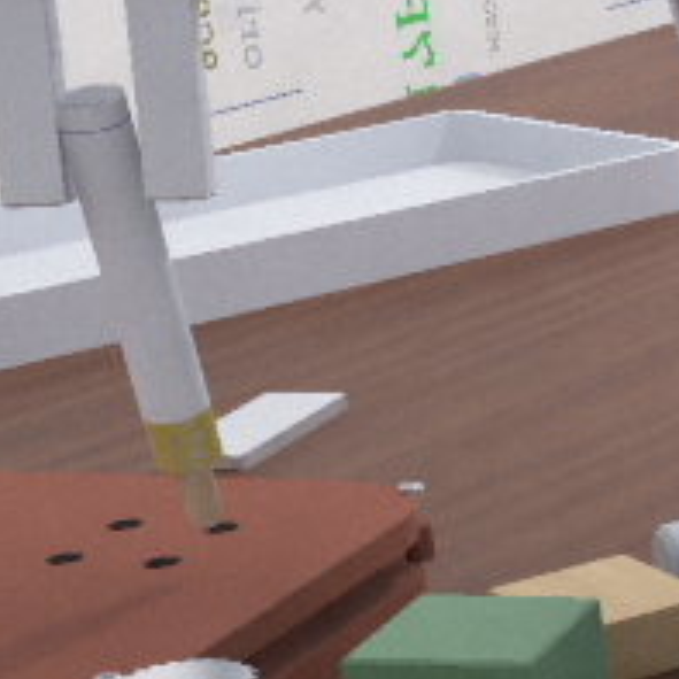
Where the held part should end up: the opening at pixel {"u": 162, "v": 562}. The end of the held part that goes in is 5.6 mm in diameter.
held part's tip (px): (208, 524)
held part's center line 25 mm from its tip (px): (166, 376)
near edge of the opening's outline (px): (163, 567)
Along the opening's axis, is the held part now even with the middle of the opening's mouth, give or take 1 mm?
no
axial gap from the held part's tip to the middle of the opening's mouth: 6.9 mm
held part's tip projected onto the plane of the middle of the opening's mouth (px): (215, 566)
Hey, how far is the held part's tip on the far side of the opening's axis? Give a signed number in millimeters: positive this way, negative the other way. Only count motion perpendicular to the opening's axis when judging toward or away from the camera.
-6.5
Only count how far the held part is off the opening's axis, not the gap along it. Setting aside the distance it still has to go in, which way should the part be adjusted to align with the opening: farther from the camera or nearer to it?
Farther
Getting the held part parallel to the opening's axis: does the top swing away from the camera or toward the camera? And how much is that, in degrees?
10° away
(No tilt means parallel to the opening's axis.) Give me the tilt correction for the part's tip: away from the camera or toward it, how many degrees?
Toward the camera, 10°
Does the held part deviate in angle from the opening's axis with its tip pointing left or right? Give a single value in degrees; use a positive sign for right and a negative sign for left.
5
